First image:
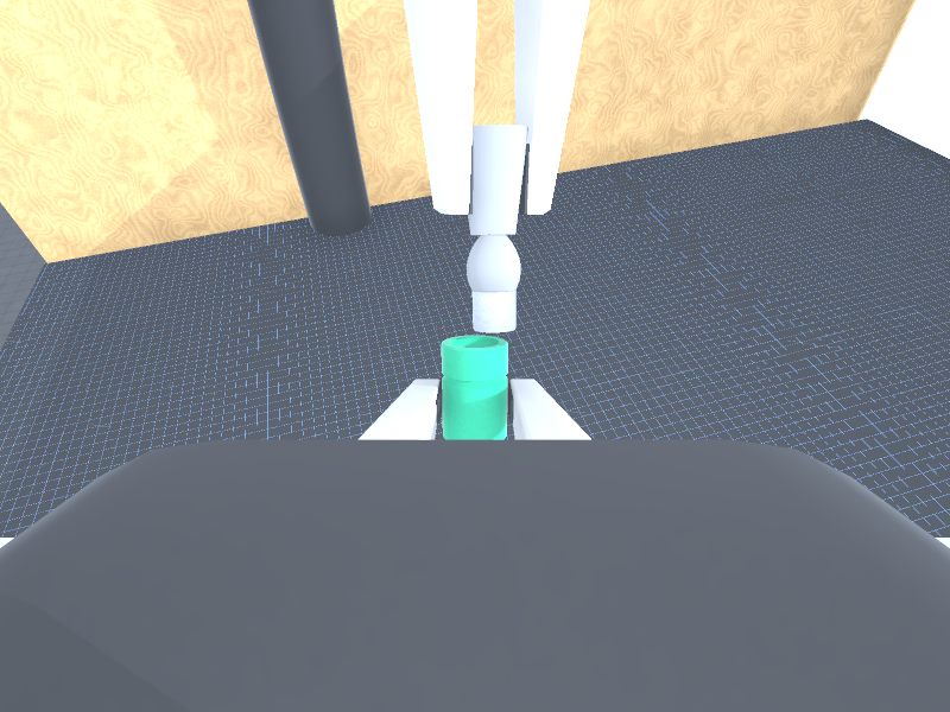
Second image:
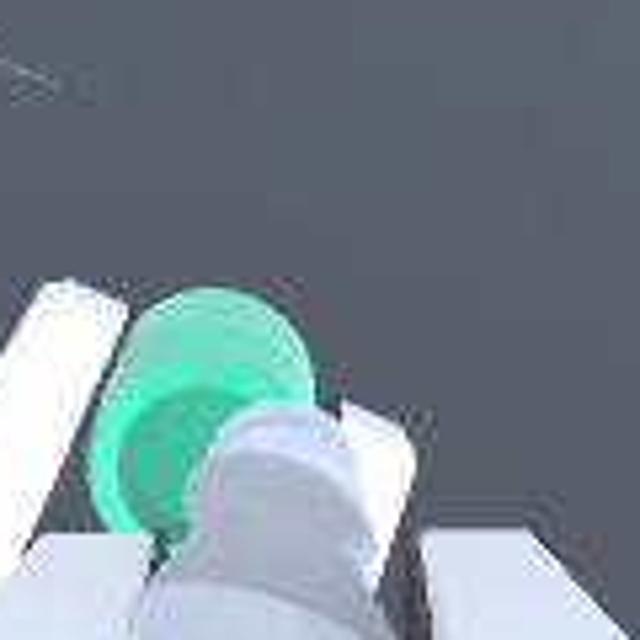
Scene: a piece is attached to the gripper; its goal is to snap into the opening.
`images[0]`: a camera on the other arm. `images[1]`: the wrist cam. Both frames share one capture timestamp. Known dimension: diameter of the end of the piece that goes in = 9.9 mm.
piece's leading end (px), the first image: (494, 329)
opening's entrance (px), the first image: (474, 341)
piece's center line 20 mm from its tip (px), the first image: (493, 240)
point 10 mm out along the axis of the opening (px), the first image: (474, 297)
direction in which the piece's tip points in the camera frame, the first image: [0.02, 0.98, 0.20]
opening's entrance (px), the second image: (202, 469)
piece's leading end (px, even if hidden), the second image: (281, 472)
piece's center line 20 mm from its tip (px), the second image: (282, 550)
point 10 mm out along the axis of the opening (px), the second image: (197, 514)
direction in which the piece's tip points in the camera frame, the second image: [0.00, -0.20, 0.98]
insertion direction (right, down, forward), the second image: [0.01, -0.25, 0.97]
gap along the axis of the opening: 2.3 mm
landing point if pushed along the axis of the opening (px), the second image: (281, 462)
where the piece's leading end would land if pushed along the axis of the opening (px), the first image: (494, 339)
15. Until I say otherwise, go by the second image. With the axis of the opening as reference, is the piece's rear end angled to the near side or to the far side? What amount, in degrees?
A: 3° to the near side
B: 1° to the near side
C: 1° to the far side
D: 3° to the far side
A
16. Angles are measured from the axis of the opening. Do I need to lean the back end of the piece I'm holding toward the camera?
No.
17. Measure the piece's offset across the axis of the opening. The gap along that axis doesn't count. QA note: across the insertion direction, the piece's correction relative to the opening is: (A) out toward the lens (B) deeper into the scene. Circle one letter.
B
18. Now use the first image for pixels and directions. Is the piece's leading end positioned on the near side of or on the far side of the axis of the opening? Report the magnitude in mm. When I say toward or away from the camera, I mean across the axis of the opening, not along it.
2.7 mm to the far side
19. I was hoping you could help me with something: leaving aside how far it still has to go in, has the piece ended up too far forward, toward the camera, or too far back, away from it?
back
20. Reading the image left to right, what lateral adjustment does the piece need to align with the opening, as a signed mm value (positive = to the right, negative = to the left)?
-4.5 mm
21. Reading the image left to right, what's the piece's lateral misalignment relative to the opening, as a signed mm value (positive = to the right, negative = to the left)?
+4.5 mm
